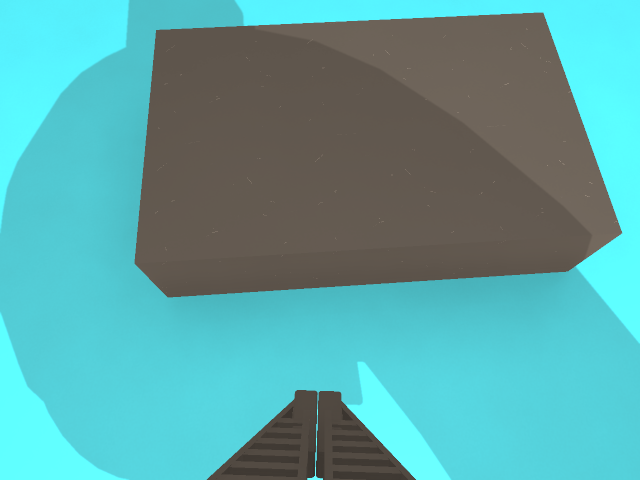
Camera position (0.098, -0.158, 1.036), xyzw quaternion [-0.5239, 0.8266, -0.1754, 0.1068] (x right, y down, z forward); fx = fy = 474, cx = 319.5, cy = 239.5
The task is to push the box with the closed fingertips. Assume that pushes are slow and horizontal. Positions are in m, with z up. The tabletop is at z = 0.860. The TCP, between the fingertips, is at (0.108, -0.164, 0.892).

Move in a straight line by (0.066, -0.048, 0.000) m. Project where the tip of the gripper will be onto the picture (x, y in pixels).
(359, 165)

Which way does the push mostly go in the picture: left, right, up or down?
up

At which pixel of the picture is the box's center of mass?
(361, 150)

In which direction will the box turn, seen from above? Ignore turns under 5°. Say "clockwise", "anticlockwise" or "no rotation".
no rotation

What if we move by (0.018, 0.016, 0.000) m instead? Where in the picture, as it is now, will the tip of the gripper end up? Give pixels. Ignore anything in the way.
(242, 371)

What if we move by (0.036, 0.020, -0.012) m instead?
(218, 330)
